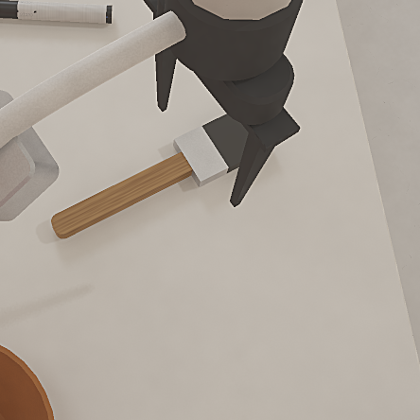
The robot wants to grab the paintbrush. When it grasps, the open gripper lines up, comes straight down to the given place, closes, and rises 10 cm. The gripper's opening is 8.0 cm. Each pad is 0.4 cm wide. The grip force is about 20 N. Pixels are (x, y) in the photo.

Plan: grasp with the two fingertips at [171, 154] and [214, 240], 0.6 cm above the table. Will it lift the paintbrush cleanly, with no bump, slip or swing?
Yes
